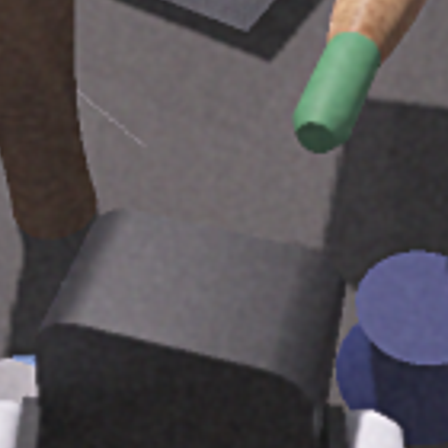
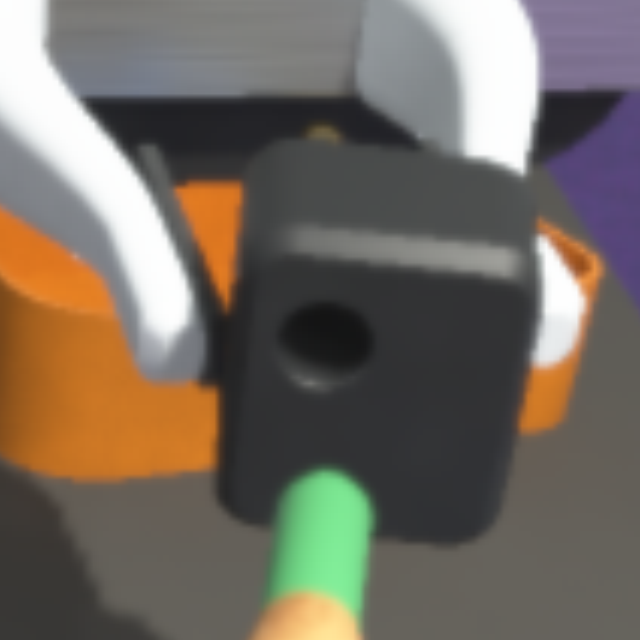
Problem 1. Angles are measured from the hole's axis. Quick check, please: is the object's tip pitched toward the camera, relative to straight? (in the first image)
No
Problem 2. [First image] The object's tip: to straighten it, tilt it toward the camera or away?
Toward, by 2.4°.
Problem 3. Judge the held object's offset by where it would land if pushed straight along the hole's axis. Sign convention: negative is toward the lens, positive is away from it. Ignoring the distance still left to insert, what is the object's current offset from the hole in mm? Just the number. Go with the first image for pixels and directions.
-2
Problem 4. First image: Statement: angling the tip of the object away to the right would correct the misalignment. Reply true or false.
true
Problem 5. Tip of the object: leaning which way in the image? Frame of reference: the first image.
Left
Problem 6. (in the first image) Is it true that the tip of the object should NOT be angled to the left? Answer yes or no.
yes
